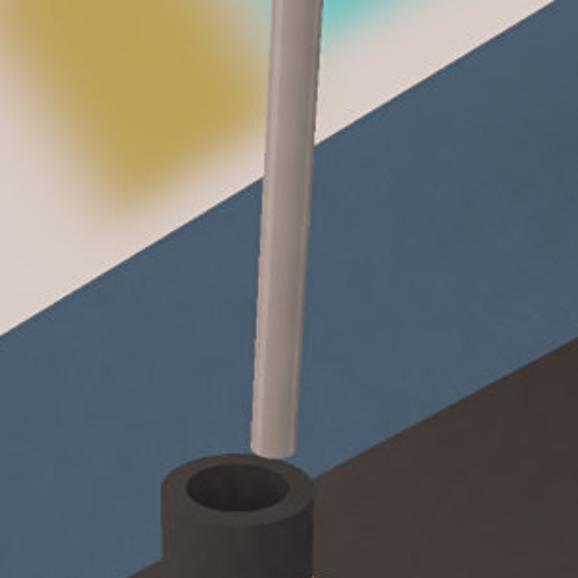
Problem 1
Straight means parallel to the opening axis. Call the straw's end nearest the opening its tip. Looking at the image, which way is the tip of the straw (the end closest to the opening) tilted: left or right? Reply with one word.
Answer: left
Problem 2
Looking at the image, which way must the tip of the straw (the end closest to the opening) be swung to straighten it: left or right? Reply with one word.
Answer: right
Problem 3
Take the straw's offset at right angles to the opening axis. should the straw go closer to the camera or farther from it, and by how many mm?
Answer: farther from the camera, 1.1 mm
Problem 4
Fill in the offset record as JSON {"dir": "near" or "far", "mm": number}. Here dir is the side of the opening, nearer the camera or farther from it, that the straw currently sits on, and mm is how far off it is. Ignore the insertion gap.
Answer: {"dir": "near", "mm": 1.1}
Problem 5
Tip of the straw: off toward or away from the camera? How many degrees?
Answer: Away, 3°
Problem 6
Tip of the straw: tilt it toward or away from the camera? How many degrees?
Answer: Toward, 3°
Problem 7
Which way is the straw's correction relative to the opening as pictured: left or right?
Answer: Left
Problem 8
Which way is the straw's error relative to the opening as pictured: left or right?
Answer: Right
